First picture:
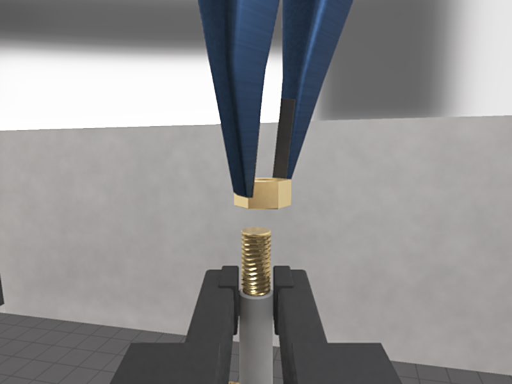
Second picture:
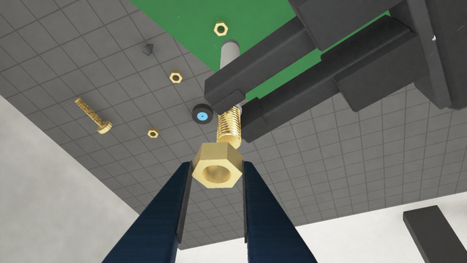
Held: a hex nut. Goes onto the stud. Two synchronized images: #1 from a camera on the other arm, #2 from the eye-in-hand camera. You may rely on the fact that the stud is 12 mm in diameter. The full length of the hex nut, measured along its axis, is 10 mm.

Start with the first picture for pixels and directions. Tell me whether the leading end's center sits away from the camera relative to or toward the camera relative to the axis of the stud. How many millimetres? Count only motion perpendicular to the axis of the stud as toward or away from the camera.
away, 3.7 mm

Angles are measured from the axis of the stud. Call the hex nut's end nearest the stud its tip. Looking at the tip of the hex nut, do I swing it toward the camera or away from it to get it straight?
Away

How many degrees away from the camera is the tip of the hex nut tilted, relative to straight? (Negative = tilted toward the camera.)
-3°

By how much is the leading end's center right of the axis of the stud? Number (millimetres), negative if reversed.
2.6

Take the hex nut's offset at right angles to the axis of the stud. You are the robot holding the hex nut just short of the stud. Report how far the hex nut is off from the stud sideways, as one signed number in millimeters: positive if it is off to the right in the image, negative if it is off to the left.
+2.6 mm
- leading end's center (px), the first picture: (262, 205)
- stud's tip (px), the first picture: (255, 230)
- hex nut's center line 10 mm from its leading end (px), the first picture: (262, 180)
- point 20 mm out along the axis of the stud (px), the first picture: (255, 179)
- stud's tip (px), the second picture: (228, 142)
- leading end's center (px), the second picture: (218, 156)
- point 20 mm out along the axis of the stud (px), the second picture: (228, 175)
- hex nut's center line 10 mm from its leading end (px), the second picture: (216, 174)
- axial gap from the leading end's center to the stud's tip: 9.1 mm
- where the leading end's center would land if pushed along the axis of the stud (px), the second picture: (219, 142)
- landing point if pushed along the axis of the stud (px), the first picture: (262, 228)
